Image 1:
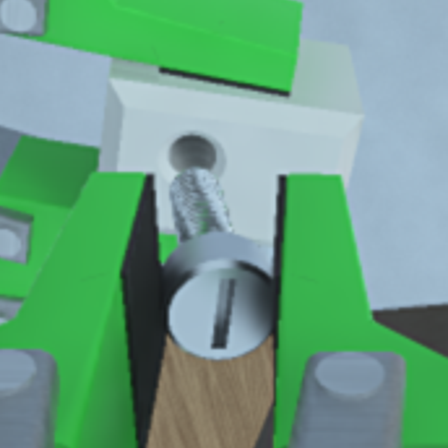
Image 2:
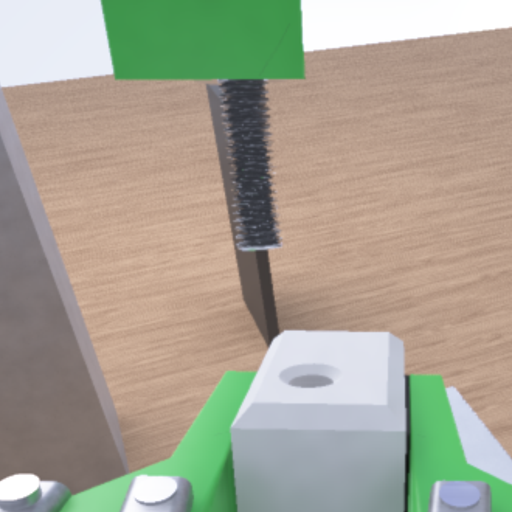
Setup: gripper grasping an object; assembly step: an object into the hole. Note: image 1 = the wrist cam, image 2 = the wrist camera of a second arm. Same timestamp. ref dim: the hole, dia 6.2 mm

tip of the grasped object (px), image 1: (195, 190)
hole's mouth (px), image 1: (192, 160)
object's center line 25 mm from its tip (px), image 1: (222, 312)
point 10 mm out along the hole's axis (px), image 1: (190, 201)
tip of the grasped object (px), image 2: (260, 247)
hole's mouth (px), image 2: (310, 375)
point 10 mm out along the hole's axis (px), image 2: (308, 304)
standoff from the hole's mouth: 17.4 mm
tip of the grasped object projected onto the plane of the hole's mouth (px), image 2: (268, 374)
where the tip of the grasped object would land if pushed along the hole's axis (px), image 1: (197, 120)
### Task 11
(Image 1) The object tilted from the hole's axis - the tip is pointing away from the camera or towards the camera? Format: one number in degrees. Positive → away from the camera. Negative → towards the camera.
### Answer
3
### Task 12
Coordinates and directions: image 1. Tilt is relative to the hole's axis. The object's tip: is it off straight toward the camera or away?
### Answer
Away, by 3°.
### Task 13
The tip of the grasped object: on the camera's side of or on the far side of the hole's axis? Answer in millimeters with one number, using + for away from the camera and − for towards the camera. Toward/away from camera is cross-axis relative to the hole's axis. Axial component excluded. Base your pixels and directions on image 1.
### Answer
-5.8
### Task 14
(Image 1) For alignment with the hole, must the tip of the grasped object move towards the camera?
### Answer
no
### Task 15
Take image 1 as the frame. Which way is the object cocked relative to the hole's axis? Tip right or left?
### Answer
left
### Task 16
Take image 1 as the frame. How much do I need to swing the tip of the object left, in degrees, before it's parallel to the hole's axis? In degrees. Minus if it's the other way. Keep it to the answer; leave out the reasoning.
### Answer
-7
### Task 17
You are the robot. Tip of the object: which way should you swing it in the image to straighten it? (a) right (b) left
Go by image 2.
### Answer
b
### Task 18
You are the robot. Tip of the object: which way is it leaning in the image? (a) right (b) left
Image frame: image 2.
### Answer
a
